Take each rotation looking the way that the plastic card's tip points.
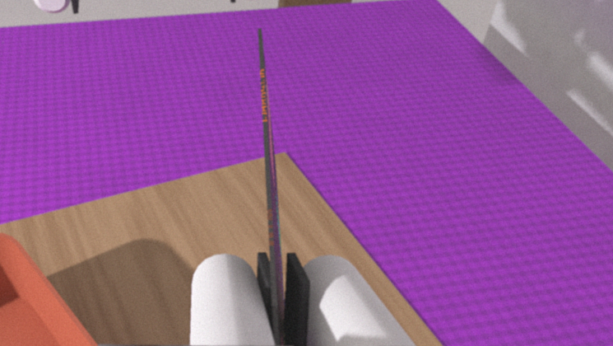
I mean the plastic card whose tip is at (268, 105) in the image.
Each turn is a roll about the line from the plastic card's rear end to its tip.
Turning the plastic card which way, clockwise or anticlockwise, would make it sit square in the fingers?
clockwise
